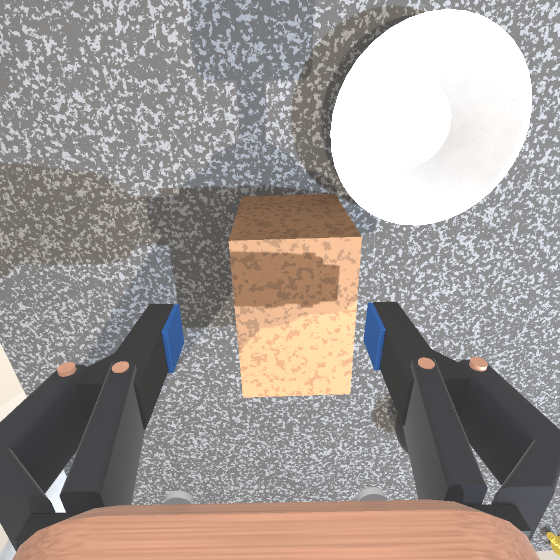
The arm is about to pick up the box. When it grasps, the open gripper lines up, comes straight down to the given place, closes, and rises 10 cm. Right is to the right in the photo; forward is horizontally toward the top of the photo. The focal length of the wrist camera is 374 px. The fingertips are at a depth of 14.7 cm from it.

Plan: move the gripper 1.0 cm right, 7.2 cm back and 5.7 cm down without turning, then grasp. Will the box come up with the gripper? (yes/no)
yes

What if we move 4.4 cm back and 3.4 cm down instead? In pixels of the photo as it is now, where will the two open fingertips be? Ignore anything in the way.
(205, 358) and (342, 356)

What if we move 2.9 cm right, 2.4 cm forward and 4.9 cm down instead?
(259, 224) and (408, 223)

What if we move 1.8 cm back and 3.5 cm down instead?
(201, 315) and (345, 314)

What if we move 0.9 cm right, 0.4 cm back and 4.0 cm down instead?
(218, 285) and (364, 283)

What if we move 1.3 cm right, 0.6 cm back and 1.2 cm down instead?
(219, 319) and (386, 317)

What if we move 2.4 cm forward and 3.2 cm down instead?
(191, 237) and (354, 236)

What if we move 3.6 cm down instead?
(198, 281) and (348, 280)
